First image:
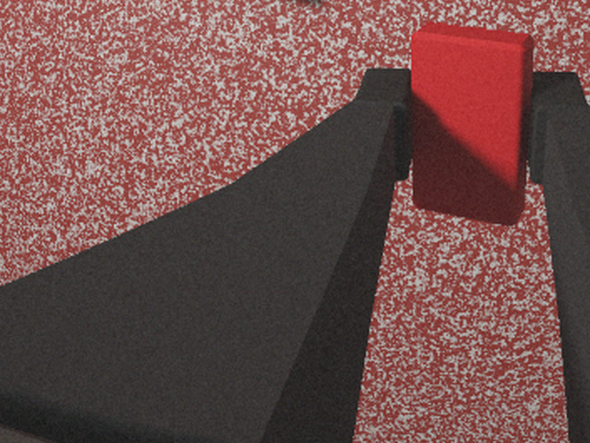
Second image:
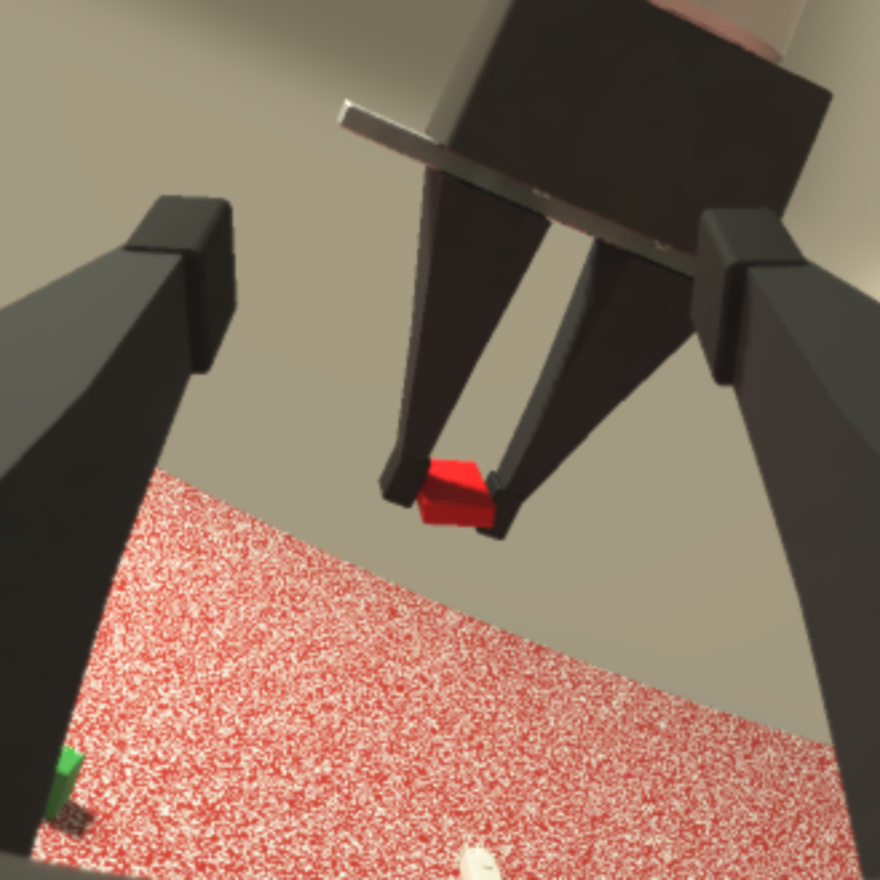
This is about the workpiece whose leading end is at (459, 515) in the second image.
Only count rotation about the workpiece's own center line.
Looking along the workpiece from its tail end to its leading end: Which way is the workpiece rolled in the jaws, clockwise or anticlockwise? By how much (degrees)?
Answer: 17.7° clockwise
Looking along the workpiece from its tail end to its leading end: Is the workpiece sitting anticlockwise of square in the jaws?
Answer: no
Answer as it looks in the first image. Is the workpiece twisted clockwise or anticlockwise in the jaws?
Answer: clockwise
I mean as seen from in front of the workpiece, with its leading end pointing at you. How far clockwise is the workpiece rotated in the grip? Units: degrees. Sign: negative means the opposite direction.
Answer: -17.7
